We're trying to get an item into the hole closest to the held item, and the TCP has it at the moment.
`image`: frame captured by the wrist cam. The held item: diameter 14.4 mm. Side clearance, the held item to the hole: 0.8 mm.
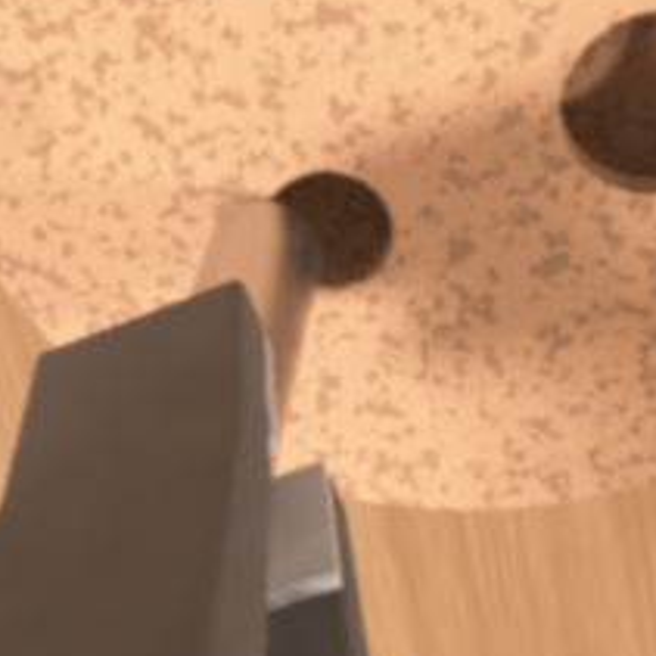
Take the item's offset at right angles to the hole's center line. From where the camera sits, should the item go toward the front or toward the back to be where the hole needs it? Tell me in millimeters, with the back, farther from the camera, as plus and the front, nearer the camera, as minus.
-4.0 mm
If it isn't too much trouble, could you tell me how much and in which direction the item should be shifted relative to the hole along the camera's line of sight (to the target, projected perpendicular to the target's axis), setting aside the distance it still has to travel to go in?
4.0 mm toward the camera
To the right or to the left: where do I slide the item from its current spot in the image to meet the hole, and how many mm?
To the right, 6.9 mm
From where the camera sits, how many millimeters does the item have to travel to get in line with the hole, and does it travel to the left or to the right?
6.9 mm, to the right
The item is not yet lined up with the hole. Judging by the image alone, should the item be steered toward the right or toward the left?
Toward the right
